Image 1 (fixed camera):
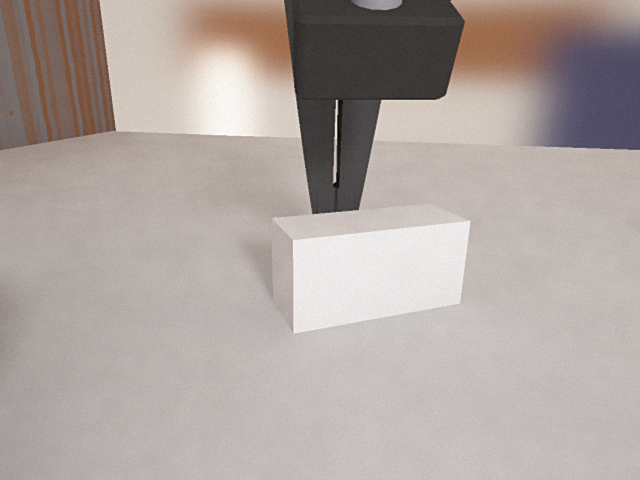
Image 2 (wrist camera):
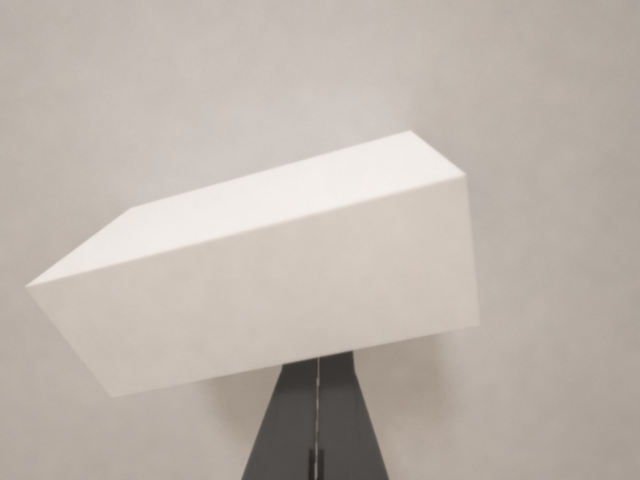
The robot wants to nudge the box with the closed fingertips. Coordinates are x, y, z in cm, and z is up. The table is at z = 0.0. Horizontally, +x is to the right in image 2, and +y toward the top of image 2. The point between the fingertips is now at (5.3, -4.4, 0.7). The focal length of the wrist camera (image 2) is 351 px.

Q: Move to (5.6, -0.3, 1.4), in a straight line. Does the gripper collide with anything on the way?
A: Yes.
